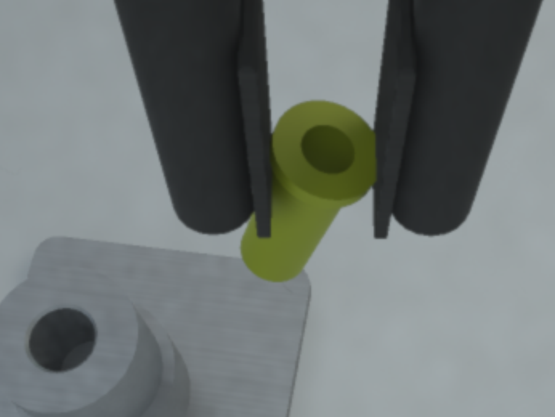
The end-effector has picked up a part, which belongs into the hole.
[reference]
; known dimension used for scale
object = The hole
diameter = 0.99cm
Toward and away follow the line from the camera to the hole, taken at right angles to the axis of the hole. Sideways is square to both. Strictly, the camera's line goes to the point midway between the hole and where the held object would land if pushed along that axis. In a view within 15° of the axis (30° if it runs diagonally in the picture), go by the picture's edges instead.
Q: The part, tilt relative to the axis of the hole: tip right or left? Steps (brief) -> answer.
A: Tip at (273, 250)
20 mm back along its center line: (312, 179)
If it were straight, that would be at (254, 176)
The difference has a component of 48.9 px right
At about 8.2 px/mm, that's 48.9 / 8.2 = 6.0 mm
Its upper end leans asin(6.0 / 20) = 17° that way, so its tip points left
=> left
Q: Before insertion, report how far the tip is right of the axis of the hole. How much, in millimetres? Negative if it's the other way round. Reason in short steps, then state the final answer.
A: Tip at (273, 250), hole at (60, 338)
Gap along the axis ≈ 7.2 mm
Pushed straight in, it lands at (279, 272)
Its miss has a component of 222.3 px right
Scale that way ≈ 6.83 px/mm
Offset = 222.3 / 6.83 = 32.5 mm
=> +32.5
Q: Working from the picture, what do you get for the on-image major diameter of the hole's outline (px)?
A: 69 px
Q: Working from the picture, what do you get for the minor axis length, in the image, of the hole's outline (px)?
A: 60 px
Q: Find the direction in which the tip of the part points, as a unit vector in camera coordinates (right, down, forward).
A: [-0.28, 0.32, 0.90]
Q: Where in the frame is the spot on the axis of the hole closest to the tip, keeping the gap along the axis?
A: (43, 319)
